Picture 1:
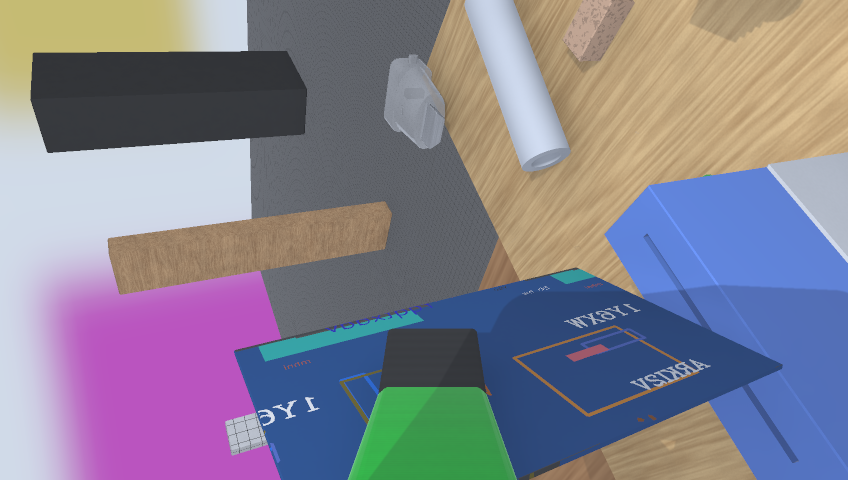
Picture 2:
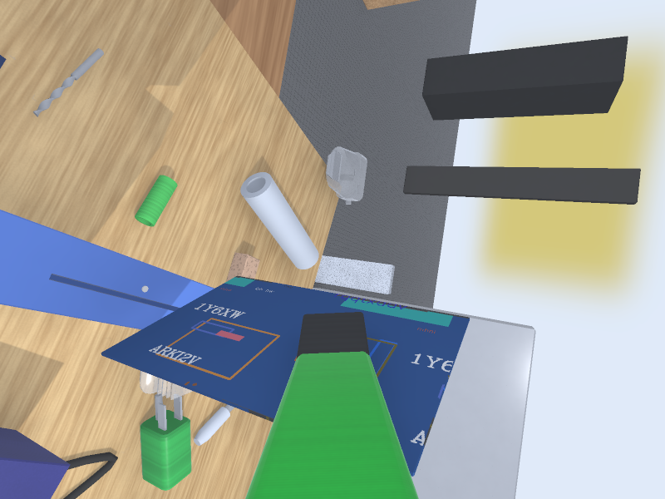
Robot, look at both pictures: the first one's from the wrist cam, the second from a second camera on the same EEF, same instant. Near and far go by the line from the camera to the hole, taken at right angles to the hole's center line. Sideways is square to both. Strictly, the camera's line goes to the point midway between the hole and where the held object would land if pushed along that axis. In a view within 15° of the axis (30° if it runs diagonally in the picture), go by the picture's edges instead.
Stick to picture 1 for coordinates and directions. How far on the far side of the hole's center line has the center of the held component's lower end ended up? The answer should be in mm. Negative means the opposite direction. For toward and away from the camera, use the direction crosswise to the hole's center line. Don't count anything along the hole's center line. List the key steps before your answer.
Picture 1: tip at (660, 308), hole at (712, 336)
Picture 2: tip at (181, 308), hole at (140, 299)
Let g be the gap along the axis, d the offset away from picture 1's camera, and s the offset downward in picture 1
s ≈ -9.0 mm
In picture 1 it looks 7.0 mm out along the axis: 0.66 g + 0.75 d + 0.04 s = 7.0
In picture 2 it looks -0.6 mm across the axis (down is positive): -0.97 d - 0.23 s = -0.6
Solving: g = 8.0 mm, d = 2.8 mm
So: +2.8

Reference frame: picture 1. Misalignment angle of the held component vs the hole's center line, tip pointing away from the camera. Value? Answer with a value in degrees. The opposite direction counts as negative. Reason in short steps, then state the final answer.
Tip at (660, 308)
50 mm back along its center line: (466, 369)
If it were straight, that would be at (464, 365)
The difference has a component of 0.3 px toward the camera
At about 2.42 px/mm, that's 0.3 / 2.42 = 0.1 mm
Its rear end leans asin(0.1 / 50) = 0° that way
So: 0

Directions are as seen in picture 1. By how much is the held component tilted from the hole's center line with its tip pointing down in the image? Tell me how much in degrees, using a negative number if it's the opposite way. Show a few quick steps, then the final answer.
Tip at (660, 308)
50 mm back along its center line: (466, 369)
If it were straight, that would be at (464, 365)
The difference has a component of 4.0 px down in the image
At about 5.67 px/mm, that's 4.0 / 5.67 = 0.7 mm
Its rear end leans asin(0.7 / 50) = 1° that way, so its tip points up in the image
So: -1

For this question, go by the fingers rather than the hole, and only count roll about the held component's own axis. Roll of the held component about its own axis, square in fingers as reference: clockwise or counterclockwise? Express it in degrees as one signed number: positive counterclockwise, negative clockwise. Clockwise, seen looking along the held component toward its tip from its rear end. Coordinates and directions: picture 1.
+1

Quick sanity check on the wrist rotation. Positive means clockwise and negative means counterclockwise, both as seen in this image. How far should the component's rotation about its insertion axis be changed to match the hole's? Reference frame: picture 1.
39°

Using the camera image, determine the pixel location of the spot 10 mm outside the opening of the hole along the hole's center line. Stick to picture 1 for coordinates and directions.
(680, 347)

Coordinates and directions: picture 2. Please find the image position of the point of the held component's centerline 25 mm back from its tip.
(239, 323)

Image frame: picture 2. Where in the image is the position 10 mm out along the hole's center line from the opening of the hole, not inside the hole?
(162, 305)

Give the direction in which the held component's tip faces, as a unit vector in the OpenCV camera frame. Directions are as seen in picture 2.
[-0.88, -0.11, 0.46]

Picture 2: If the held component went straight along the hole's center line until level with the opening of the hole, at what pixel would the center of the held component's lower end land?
(164, 304)

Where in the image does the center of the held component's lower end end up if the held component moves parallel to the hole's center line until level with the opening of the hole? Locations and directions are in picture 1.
(686, 301)

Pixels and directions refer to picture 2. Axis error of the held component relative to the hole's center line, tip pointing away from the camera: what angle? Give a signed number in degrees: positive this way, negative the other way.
+1
